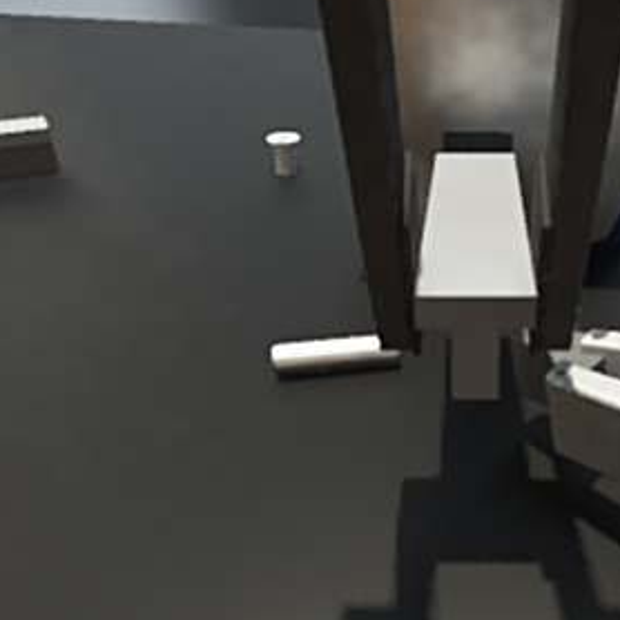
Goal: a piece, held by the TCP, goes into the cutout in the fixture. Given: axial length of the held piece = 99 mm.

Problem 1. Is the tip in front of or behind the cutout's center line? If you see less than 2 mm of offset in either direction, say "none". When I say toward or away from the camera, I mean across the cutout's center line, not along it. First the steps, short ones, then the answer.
Tip at (475, 192), cutout at (477, 167)
Gap along the axis ≈ 39.6 mm
Pushed straight in, it lands at (477, 153)
Its miss has a component of 13.5 px toward the viewer
Scale that way ≈ 2.96 px/mm
Offset = 13.5 / 2.96 = 4.6 mm
=> in front
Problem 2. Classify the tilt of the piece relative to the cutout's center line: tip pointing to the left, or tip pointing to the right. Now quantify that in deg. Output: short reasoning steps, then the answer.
Tip at (475, 192)
50 mm back along its center line: (475, 254)
If it were straight, that would be at (471, 260)
The difference has a component of 3.6 px to the right
At about 4.06 px/mm, that's 3.6 / 4.06 = 0.9 mm
Its rear end leans asin(0.9 / 50) = 1° that way, so its tip points to the left
=> 1° left
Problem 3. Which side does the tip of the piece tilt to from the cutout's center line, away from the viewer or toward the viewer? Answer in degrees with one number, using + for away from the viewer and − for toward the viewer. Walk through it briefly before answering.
Tip at (475, 192)
50 mm back along its center line: (475, 254)
If it were straight, that would be at (471, 260)
The difference has a component of 6.1 px toward the viewer
At about 3.84 px/mm, that's 6.1 / 3.84 = 1.6 mm
Its rear end leans asin(1.6 / 50) = 2° that way, so its tip points away from the viewer
=> 2
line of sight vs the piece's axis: 17°
